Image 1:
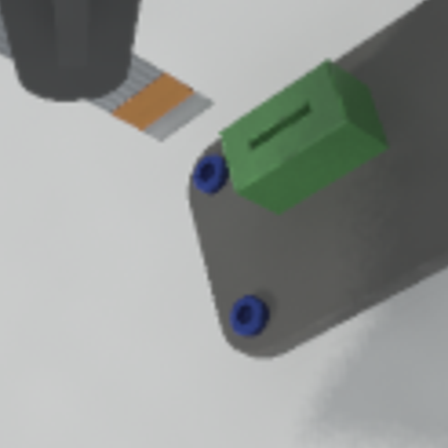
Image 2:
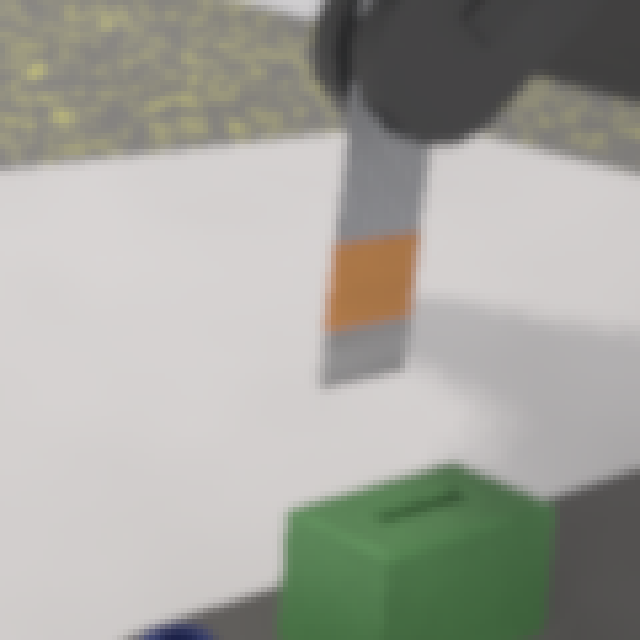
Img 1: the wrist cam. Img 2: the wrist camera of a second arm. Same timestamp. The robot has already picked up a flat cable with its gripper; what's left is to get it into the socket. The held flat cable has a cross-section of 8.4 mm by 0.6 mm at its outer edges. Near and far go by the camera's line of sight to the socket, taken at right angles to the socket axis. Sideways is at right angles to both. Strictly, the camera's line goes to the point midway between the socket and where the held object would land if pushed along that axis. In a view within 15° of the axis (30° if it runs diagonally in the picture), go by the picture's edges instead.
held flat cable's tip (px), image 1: (186, 121)
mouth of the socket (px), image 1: (279, 125)
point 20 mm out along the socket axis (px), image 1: (177, 66)
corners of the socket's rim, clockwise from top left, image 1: (249, 140), (307, 102), (309, 111), (251, 148)
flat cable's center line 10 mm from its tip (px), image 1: (135, 92)
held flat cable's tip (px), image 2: (361, 378)
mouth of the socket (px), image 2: (422, 504)
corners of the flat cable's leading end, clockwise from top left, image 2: (316, 386), (397, 368), (404, 371), (323, 389)
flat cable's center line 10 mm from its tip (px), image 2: (378, 236)
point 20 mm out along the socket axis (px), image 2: (444, 229)
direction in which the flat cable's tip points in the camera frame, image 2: [-0.09, 0.98, 0.15]
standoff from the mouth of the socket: 10 mm
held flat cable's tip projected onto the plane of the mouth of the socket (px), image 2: (350, 521)
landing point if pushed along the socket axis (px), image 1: (236, 149)
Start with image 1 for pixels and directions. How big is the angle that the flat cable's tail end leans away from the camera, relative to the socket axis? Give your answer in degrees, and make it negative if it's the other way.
-2
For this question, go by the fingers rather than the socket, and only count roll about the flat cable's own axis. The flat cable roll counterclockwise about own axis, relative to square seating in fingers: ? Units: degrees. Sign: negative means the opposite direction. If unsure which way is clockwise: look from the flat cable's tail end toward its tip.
+13
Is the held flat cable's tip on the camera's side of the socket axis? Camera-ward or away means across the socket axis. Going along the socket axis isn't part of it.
no
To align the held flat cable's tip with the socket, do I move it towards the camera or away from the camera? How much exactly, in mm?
4 mm towards
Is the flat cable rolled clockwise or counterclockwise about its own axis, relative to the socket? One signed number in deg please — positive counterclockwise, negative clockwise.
+3
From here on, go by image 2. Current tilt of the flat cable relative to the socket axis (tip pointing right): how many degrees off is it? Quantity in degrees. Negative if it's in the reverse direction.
-2
